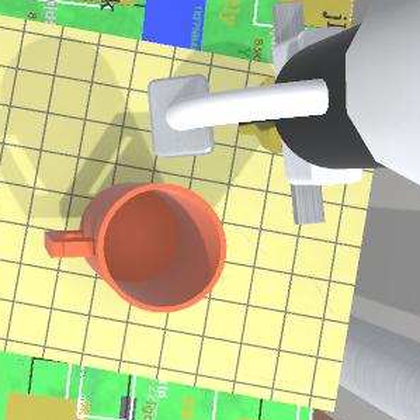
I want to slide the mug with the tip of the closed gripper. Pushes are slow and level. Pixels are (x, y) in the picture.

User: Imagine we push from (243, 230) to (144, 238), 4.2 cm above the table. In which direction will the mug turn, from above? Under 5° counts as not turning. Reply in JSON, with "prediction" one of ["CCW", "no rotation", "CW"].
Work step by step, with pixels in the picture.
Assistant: In the picture, it goes mostly left.
The center of mass is at (133, 239).
The push's line passes through the center of mass.
Pushing left, through the center of mass, slides it with almost no turn.
Answer: {"prediction": "no rotation"}
